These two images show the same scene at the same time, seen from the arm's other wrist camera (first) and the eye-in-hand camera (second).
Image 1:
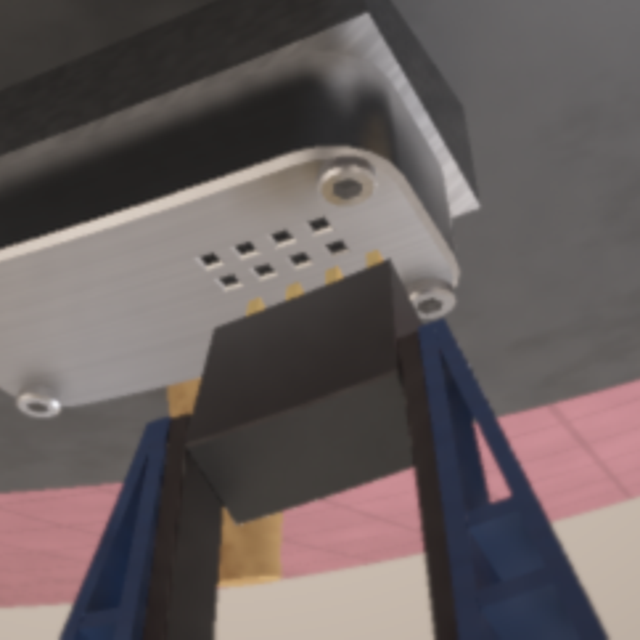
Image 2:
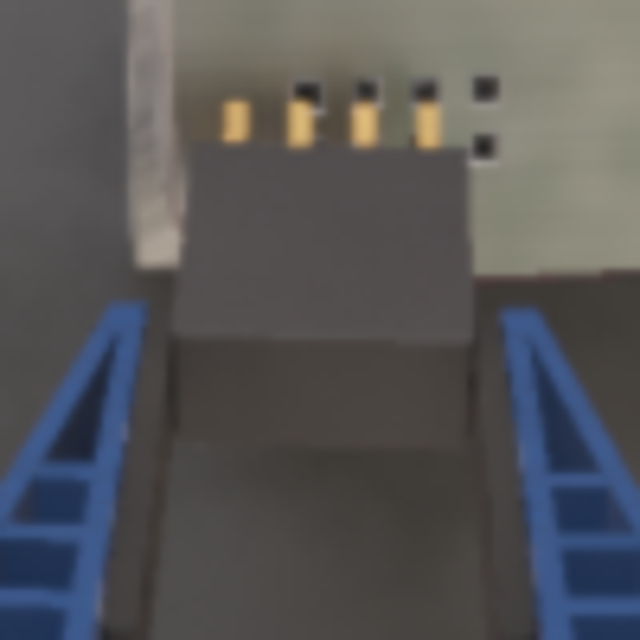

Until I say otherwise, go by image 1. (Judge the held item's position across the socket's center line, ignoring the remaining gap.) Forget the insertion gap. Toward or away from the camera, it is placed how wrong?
Too much toward the camera

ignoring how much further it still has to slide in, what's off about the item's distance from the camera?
it's too close

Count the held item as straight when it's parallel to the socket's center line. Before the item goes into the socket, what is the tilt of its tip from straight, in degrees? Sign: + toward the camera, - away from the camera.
-26°

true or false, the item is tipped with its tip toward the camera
false

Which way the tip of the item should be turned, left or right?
It should be turned to the left.

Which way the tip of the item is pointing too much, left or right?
It points too much to the right.

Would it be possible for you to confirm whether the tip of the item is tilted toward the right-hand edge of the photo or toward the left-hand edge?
It is tilted toward the right-hand edge.

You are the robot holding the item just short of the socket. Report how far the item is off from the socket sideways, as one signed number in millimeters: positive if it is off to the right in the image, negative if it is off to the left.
+6.2 mm

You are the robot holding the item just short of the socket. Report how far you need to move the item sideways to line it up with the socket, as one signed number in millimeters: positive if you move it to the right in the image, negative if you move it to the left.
-6.2 mm
